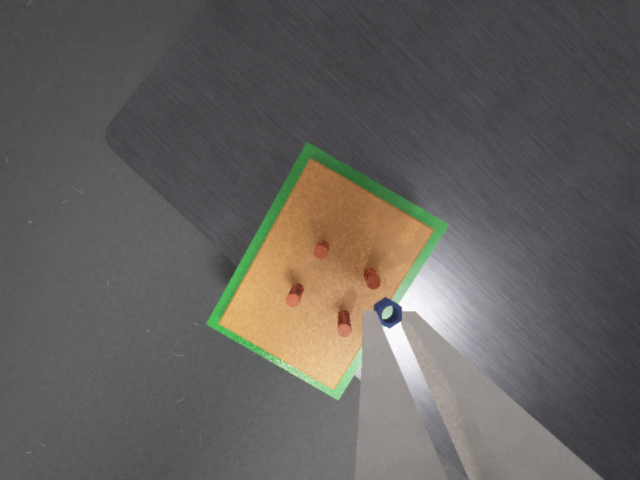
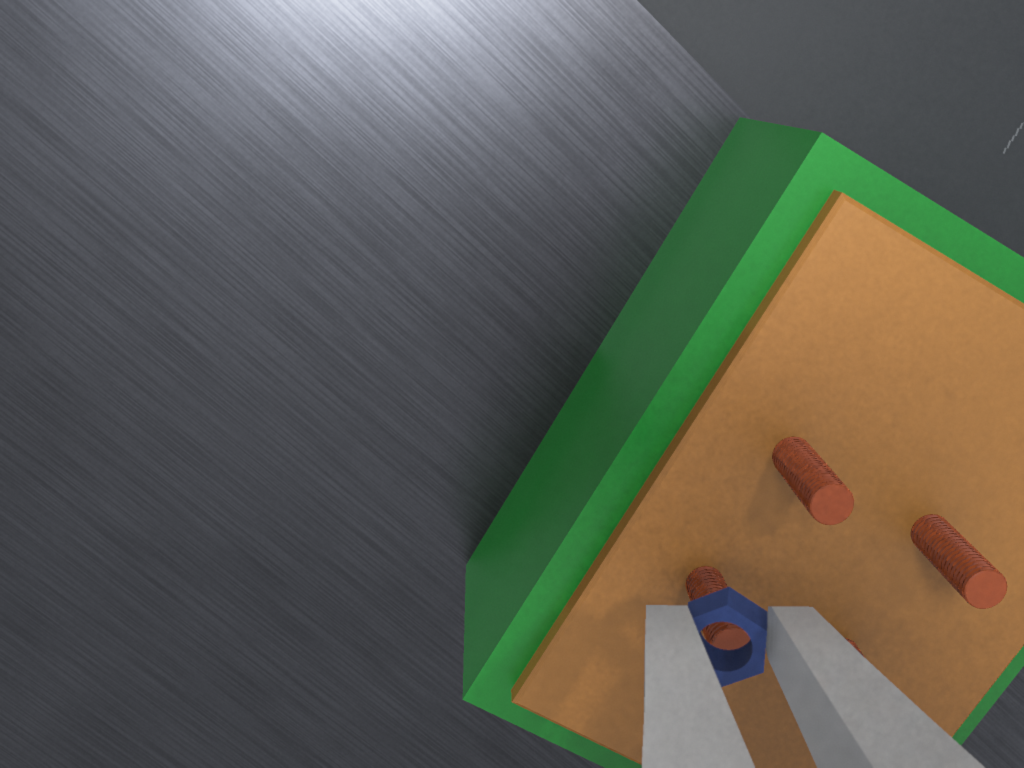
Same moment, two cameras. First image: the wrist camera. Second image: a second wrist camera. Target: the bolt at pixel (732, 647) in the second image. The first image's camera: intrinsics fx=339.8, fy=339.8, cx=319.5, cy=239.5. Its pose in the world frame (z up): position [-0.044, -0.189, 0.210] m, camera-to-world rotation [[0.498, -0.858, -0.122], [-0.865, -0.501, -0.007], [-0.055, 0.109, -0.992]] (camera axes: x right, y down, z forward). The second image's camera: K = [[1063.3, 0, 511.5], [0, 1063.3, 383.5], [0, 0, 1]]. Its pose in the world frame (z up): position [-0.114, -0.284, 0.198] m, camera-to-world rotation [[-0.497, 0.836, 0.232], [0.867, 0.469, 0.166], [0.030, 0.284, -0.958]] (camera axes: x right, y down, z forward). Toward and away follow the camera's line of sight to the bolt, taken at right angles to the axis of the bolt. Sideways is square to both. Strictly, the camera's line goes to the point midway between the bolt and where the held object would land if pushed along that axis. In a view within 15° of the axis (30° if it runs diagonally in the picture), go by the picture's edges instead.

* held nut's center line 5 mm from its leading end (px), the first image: (390, 314)
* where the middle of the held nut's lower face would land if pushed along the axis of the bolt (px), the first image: (381, 303)
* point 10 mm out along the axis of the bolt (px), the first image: (376, 289)
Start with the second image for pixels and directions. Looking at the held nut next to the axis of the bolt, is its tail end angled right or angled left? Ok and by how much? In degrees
14° left
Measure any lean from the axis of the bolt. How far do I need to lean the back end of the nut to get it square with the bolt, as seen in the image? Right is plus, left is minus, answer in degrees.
14°
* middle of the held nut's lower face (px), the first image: (384, 310)
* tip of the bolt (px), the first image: (373, 283)
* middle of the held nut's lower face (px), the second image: (726, 625)
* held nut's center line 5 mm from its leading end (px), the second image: (724, 646)
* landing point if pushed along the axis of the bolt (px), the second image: (710, 590)
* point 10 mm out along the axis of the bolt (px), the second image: (750, 689)
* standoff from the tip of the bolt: 9.3 mm
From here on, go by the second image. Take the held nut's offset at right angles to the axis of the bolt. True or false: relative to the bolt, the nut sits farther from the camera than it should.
False
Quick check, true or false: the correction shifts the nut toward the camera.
False
